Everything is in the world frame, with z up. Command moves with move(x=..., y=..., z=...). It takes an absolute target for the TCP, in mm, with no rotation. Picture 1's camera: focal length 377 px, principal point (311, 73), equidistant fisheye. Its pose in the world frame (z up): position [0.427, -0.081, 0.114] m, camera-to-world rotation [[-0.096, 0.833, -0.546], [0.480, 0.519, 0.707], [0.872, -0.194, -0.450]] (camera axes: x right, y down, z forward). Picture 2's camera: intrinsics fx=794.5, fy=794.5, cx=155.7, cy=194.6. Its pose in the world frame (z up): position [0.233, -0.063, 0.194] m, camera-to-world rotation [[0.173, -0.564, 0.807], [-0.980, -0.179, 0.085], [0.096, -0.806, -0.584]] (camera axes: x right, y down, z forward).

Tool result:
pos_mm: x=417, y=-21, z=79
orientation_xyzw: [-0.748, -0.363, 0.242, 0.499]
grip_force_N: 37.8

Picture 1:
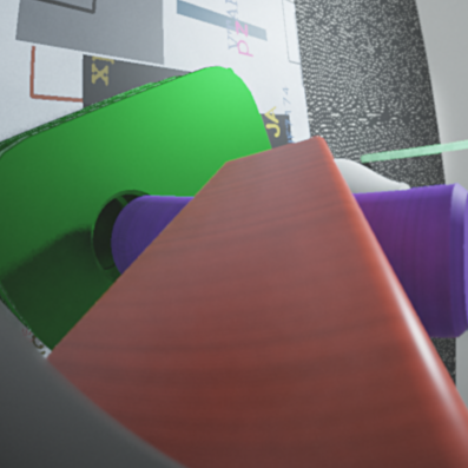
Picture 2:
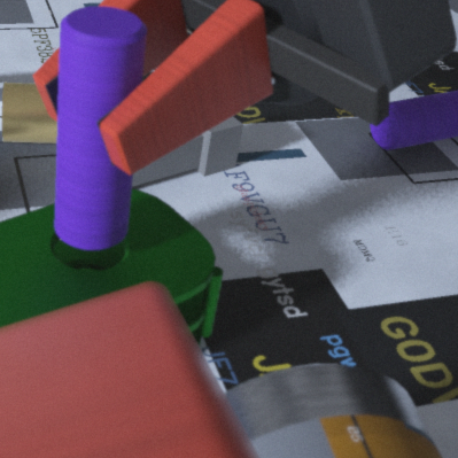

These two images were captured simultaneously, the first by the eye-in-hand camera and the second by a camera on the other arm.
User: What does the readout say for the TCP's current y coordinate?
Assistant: -21

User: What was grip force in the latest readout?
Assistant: 37.8 N
